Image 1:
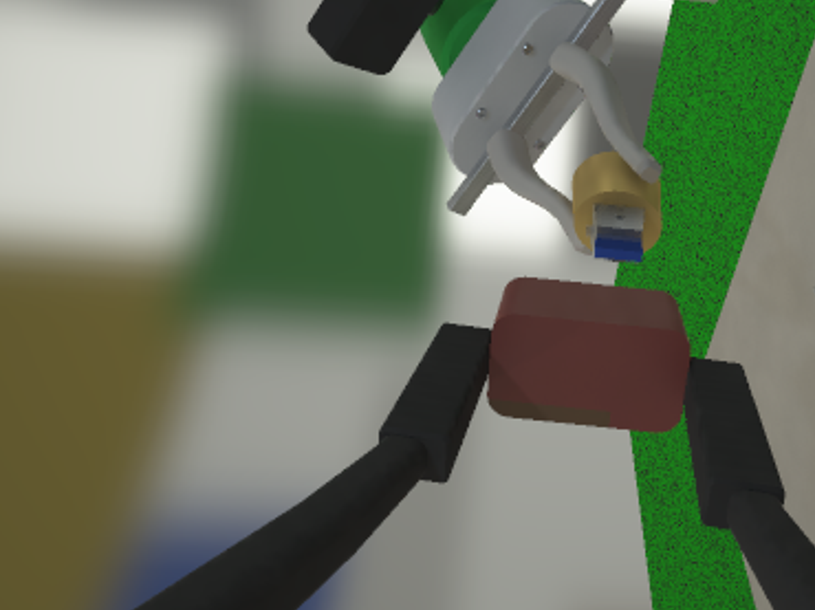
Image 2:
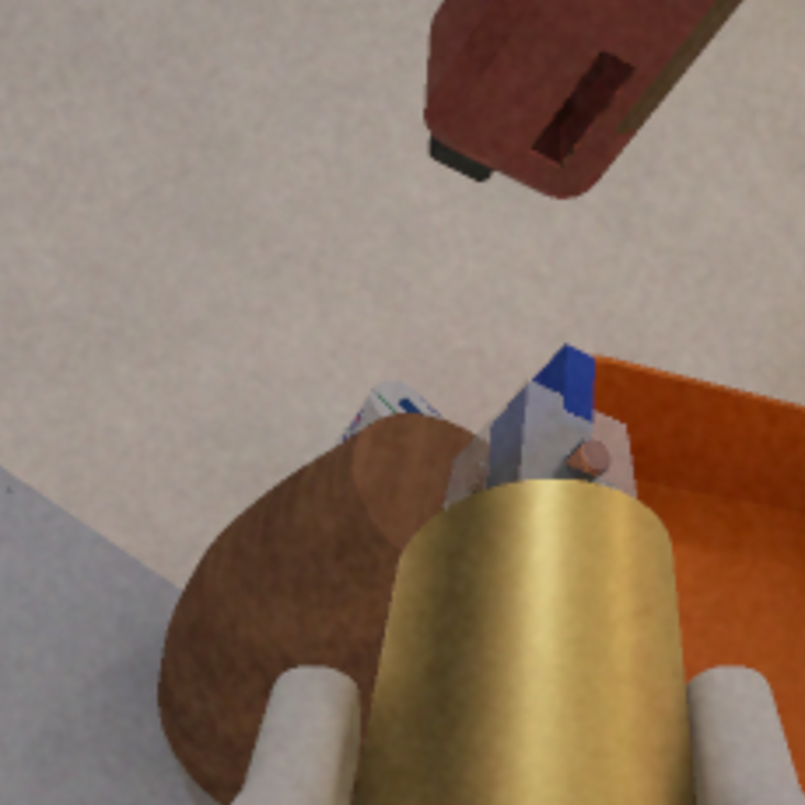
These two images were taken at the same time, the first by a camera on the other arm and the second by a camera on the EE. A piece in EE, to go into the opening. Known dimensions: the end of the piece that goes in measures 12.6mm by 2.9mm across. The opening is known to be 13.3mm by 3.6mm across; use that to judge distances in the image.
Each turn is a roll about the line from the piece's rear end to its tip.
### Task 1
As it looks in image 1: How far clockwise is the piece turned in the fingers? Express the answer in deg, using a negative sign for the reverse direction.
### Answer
-32

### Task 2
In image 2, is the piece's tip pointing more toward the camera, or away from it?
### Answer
away

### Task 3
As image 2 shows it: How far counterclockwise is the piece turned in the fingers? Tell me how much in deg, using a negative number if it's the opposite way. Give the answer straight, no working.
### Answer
-32

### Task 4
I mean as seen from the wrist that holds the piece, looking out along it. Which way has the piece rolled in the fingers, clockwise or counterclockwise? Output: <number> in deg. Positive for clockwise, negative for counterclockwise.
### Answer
32

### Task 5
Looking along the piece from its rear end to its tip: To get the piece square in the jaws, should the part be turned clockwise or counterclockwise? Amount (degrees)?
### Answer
32 deg counterclockwise
